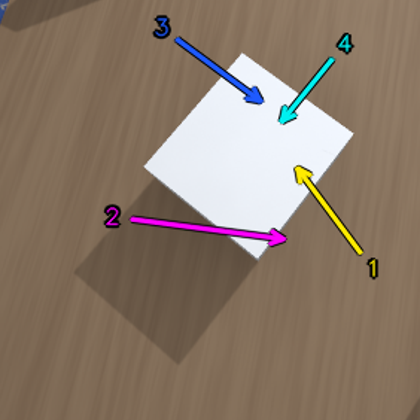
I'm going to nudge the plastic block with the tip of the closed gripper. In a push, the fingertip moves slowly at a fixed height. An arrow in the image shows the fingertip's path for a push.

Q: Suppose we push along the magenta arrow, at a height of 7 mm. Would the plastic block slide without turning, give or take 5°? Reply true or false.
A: false
